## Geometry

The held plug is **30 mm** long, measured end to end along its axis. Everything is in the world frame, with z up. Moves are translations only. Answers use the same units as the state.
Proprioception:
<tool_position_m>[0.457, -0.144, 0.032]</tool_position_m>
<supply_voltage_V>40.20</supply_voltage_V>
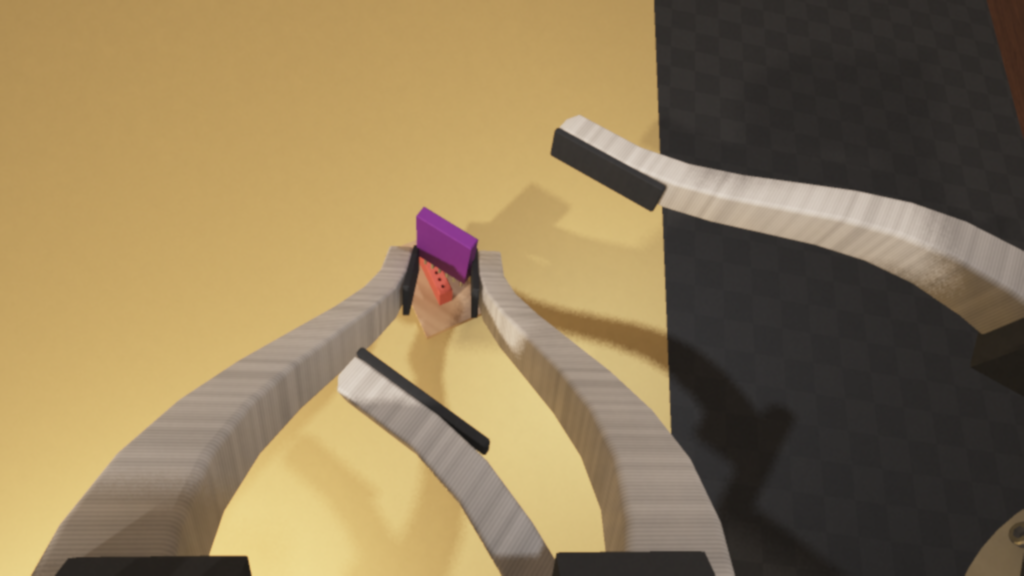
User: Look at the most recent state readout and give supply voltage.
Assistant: 40.20 V
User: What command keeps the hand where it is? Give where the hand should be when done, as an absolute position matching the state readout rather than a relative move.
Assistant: [0.457, -0.144, 0.032]
